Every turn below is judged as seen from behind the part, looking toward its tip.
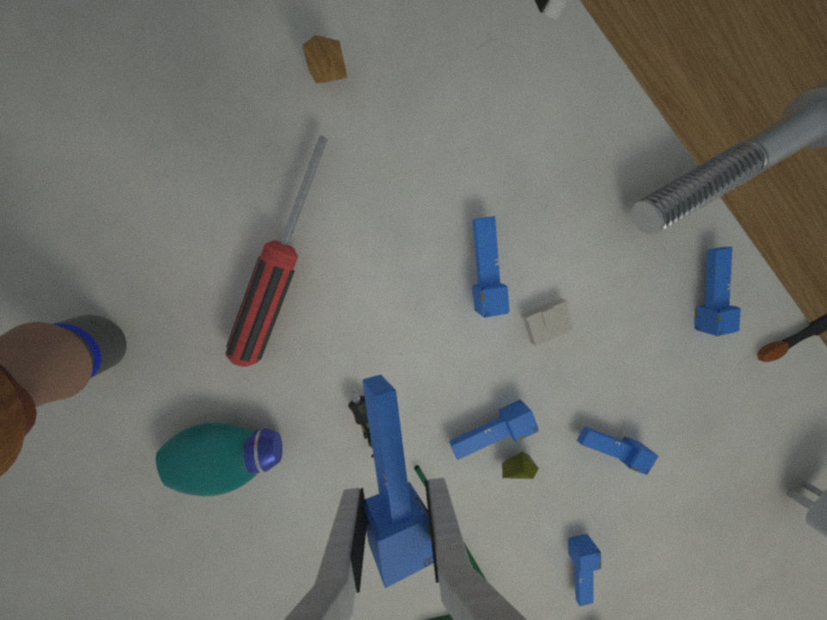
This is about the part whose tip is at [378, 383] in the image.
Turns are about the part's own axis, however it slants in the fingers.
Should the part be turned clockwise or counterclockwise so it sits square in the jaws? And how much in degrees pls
21° counterclockwise
